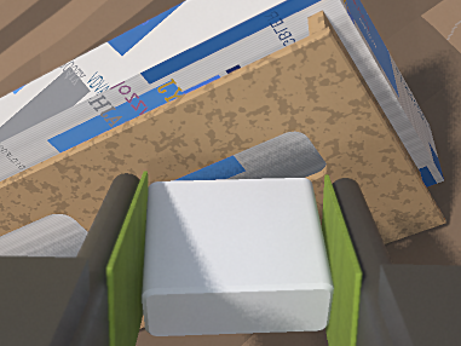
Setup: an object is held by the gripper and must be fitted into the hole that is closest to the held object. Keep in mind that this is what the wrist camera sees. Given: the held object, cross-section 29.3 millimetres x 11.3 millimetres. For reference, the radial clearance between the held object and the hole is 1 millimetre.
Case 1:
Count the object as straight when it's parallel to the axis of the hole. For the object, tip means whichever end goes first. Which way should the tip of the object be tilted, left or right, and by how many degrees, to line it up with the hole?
Right, 4 degrees
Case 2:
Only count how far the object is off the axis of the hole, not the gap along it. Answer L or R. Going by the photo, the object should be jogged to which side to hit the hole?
R
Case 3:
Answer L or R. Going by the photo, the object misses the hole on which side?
L
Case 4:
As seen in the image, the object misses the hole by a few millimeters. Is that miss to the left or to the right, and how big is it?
To the left, 2 mm
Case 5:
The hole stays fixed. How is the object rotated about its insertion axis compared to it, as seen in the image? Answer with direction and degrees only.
clockwise 32 degrees
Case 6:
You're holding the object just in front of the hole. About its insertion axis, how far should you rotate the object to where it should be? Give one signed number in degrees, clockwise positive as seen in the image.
-32°
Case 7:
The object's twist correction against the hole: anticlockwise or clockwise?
The twist correction is anticlockwise.
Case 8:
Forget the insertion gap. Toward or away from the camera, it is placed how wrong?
Too much toward the camera
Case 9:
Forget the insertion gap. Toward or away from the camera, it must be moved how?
Away from the camera
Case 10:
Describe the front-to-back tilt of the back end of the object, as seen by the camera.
Leaning toward the camera
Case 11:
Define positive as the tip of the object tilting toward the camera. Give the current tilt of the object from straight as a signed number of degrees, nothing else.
-4
